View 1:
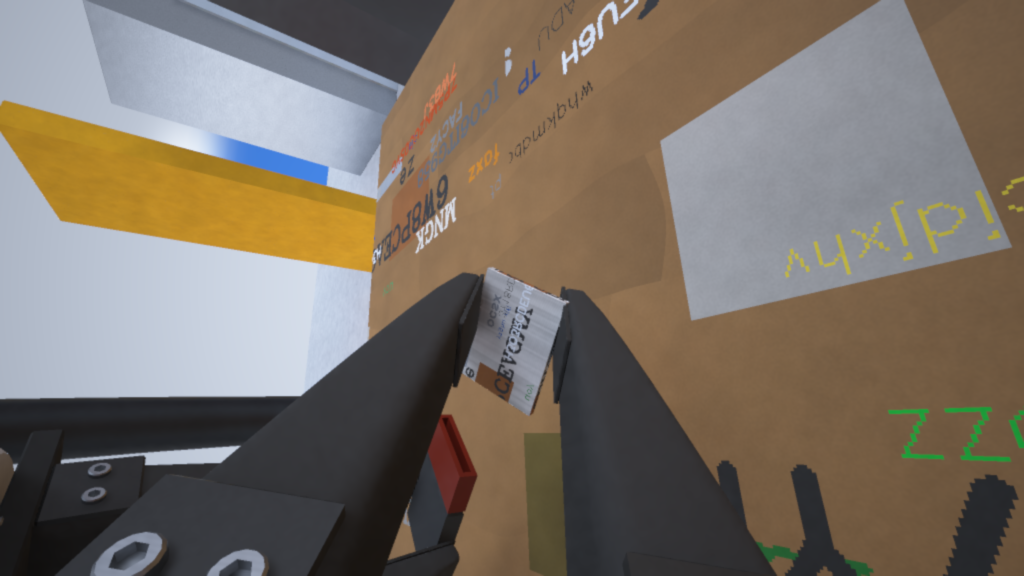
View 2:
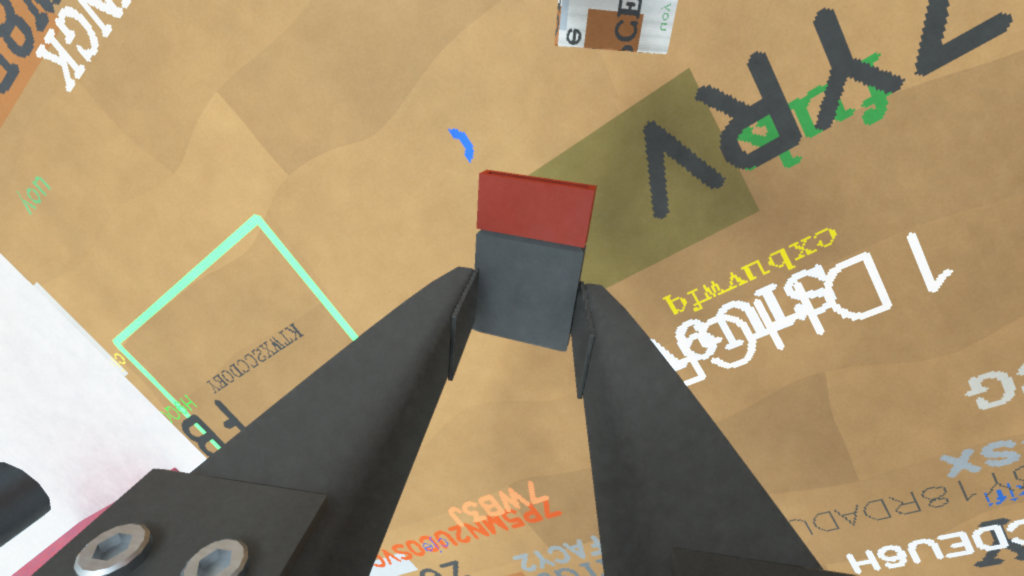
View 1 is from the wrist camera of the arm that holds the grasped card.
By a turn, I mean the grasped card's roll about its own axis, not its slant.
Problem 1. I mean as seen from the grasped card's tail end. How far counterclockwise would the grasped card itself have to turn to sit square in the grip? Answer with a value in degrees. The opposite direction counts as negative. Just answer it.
31
